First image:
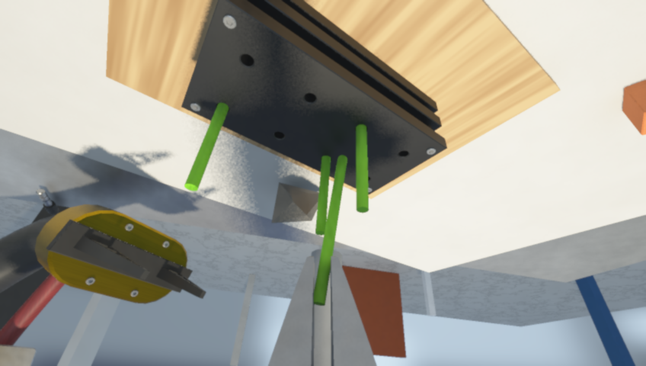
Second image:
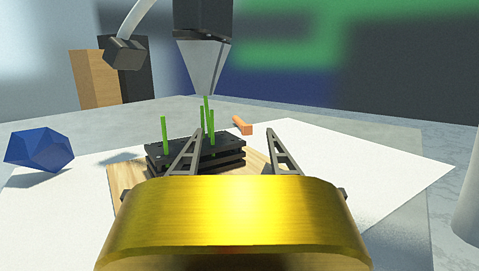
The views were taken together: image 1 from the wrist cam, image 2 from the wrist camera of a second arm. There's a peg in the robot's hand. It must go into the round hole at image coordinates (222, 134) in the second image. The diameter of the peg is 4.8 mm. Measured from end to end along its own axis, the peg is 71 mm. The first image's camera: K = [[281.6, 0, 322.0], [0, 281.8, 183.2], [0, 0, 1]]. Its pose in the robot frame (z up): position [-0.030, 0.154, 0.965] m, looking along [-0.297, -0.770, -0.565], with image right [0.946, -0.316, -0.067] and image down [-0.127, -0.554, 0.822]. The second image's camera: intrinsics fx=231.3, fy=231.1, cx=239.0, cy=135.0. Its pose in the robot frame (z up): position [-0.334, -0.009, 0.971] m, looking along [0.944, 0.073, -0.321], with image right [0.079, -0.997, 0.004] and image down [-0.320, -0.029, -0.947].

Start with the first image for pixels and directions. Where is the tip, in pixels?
x=343, y=156
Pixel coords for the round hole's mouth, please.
x=403, y=154
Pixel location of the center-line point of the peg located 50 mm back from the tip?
x=327, y=249
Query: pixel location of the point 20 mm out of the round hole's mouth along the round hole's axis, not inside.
x=407, y=186
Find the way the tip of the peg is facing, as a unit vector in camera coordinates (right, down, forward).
[0.17, -0.80, 0.58]
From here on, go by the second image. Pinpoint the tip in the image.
x=210, y=137
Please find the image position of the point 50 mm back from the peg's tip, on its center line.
x=205, y=99
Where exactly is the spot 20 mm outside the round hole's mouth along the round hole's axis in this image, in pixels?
x=221, y=120
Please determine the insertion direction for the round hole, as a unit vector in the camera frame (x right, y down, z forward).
[0.00, 0.95, 0.32]
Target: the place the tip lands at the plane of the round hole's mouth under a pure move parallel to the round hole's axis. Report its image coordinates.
x=210, y=141
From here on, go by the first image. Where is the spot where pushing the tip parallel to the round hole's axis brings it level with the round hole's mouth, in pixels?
x=343, y=149
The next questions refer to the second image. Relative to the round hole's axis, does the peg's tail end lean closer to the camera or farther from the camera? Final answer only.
Closer
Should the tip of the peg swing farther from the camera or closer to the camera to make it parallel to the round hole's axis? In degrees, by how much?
Closer, 4°
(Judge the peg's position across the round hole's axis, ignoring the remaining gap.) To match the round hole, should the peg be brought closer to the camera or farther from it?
Farther
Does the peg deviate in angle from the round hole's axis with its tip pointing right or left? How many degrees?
Right, 4°
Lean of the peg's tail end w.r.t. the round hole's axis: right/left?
Left
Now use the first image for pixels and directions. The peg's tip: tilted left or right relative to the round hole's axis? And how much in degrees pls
Right, 5°
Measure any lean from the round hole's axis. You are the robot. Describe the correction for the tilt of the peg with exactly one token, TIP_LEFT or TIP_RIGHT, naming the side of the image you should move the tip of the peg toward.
TIP_LEFT
